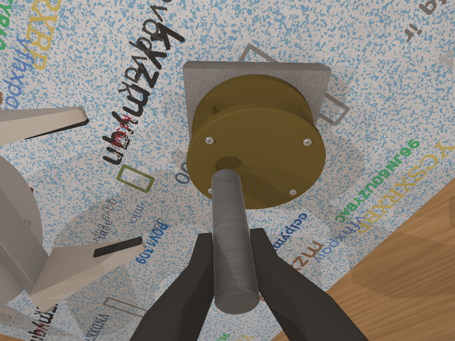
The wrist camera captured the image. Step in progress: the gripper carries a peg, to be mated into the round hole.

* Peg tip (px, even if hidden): [225, 179]
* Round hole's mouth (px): [229, 166]
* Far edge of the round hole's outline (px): [229, 176]
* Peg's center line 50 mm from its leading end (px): [232, 245]
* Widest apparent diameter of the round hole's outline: 28 px
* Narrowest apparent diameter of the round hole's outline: 20 px
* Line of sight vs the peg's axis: 39 degrees
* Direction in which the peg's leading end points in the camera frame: [-0.06, -0.59, 0.80]
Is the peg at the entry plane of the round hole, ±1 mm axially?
No
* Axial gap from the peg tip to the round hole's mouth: 10 mm
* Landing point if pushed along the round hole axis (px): [226, 168]
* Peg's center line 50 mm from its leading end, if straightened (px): [225, 254]
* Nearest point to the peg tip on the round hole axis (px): [229, 177]
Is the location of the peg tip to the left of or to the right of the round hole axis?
Left
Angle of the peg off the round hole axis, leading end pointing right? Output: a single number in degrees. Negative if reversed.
-4
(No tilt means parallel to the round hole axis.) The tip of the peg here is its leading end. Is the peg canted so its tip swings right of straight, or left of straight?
Left
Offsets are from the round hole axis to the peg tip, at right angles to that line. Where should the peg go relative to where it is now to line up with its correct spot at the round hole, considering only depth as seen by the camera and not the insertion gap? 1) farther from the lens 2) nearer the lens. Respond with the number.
2
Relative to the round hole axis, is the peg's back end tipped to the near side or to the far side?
Near side
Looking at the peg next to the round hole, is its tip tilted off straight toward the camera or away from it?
Its tip is tilted off away from the camera.
